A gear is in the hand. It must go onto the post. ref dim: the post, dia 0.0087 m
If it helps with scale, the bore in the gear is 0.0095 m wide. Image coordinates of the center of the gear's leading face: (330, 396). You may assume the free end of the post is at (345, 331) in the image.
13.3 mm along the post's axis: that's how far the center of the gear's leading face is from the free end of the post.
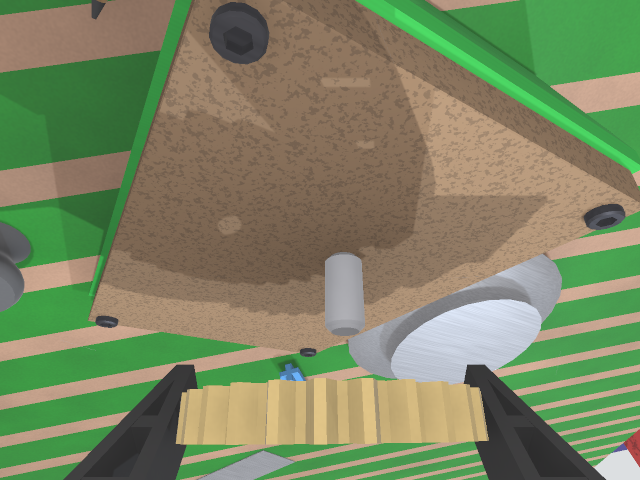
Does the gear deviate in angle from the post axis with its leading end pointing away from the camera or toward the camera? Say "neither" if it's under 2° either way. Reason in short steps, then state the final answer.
If it were straight, the gear would be seen about 81° from end-on
It's seen about 85° from end-on
Its back end leans 85 - 81 = 4° away from the camera, so its leading end points toward the camera
=> Toward

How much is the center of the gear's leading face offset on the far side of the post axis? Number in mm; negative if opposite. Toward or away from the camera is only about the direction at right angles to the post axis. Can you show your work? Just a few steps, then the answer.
Leading end at (330, 396), post at (345, 331)
Gap along the axis ≈ 13.3 mm
Pushed straight on, it lands at (329, 330)
Its miss has a component of 1.8 px toward the camera
Scale that way ≈ 1.42 px/mm
Offset = 1.8 / 1.42 = 1.3 mm
=> -1.3

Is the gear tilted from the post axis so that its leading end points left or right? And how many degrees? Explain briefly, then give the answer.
Leading end at (330, 396)
10 mm back along its center line: (331, 453)
If it were straight, that would be at (331, 453)
The difference has a component of 0.3 px right
At about 5.38 px/mm, that's 0.3 / 5.38 = 0.1 mm
Its back end leans asin(0.1 / 10) = 1° that way, so its leading end points left
=> Left, 1°
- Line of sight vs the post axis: 73°
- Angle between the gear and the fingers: 41°
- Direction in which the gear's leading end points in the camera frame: [-0.01, -0.90, 0.43]
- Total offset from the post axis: 3.6 mm
